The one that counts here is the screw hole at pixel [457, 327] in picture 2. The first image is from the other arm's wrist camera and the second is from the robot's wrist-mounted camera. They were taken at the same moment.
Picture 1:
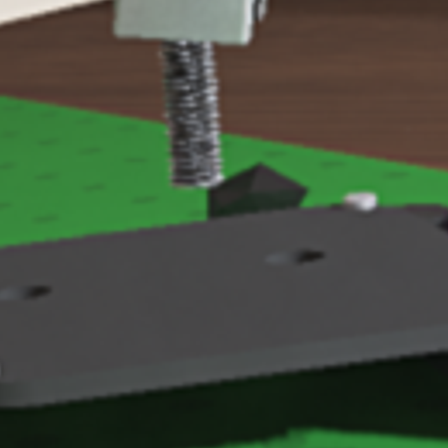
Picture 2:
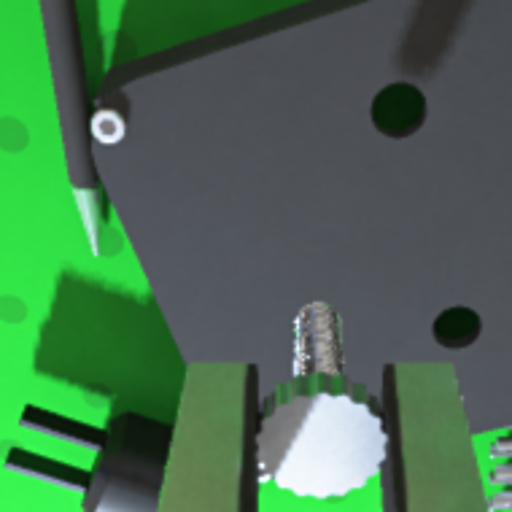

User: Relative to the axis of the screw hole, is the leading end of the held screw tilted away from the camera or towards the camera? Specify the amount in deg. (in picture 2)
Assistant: 0°
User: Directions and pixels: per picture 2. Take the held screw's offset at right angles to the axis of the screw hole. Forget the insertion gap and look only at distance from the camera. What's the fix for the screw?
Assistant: Move it away from the camera.
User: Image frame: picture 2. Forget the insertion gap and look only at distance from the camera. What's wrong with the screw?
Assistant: Too close to the camera.
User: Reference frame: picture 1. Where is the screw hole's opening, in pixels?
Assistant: (295, 257)
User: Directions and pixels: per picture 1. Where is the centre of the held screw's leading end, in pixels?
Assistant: (196, 183)
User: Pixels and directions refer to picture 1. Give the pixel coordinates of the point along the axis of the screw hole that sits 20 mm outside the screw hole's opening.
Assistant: (286, 133)
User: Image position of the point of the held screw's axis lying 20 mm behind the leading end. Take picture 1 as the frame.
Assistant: (186, 46)
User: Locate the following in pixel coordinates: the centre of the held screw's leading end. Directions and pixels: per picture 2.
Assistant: (317, 321)
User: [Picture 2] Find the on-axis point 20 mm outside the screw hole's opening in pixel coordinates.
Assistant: (470, 386)
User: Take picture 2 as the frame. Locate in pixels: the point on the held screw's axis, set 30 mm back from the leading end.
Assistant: (320, 425)
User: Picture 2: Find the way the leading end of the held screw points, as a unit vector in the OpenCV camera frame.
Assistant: [0.00, -0.61, 0.79]
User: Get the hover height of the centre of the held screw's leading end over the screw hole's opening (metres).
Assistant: 0.0179 m
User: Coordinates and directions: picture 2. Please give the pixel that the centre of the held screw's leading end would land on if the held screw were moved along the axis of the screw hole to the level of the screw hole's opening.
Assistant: (316, 272)
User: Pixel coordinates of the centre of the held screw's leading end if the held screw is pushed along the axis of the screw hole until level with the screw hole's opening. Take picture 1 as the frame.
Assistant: (205, 302)
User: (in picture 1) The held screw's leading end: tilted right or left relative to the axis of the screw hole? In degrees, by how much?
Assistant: 0°
